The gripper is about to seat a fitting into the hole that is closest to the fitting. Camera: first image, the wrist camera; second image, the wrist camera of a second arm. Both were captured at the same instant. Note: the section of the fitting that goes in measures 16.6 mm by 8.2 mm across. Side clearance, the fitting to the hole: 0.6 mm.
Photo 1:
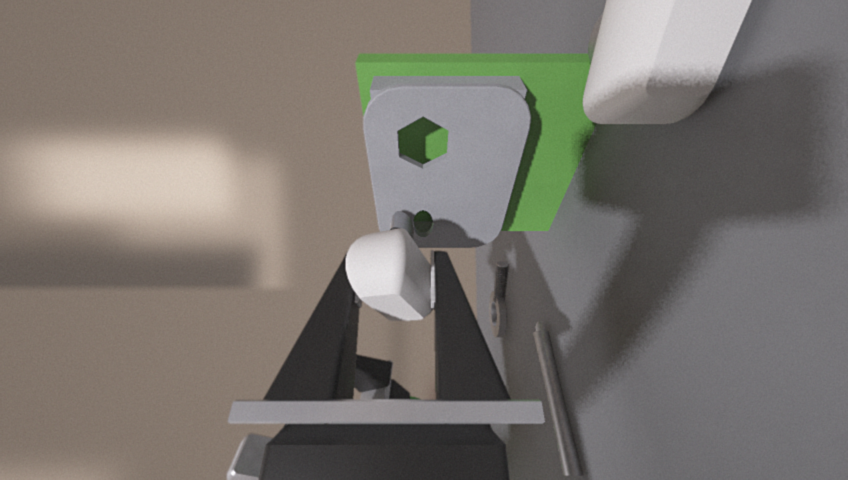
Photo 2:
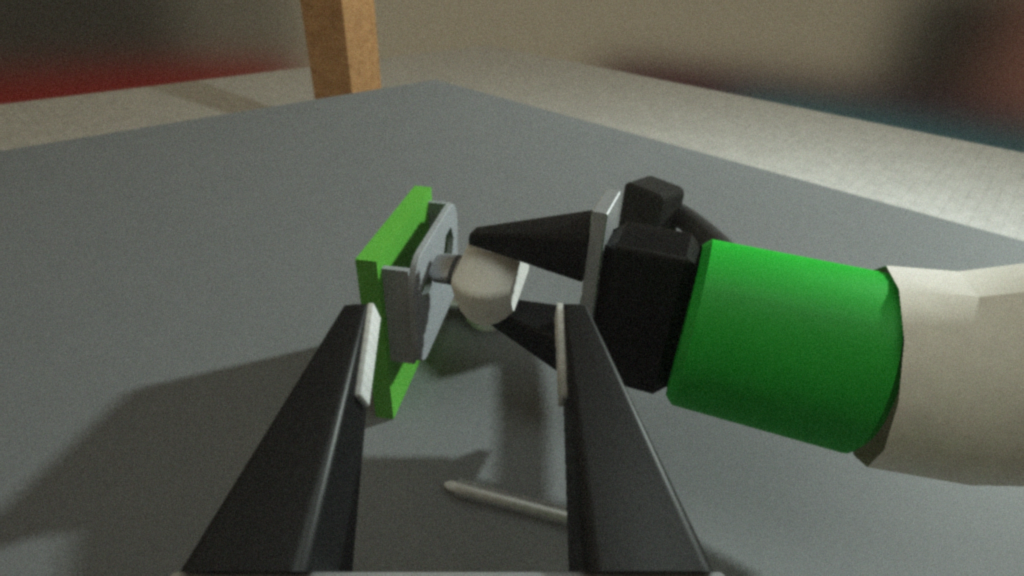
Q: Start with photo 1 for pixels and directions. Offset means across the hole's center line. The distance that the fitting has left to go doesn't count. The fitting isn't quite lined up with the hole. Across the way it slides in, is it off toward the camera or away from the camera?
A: toward
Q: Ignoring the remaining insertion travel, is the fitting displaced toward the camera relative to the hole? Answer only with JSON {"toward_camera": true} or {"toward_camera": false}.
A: {"toward_camera": true}
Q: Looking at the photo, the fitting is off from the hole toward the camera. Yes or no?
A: Yes
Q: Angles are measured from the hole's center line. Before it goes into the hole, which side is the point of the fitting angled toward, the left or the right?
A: It's angled toward the right.
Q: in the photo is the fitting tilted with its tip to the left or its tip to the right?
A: right
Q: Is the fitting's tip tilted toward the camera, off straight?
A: Yes.
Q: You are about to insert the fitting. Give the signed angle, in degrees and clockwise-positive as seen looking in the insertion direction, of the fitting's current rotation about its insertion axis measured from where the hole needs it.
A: -20°
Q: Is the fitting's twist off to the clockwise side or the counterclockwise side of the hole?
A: counterclockwise
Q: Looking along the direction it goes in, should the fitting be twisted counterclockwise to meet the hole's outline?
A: No.
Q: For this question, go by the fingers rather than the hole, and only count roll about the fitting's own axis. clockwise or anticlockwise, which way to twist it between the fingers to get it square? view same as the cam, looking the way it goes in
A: clockwise
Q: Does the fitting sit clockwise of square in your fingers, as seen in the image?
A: No
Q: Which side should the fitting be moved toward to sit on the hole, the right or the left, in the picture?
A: right
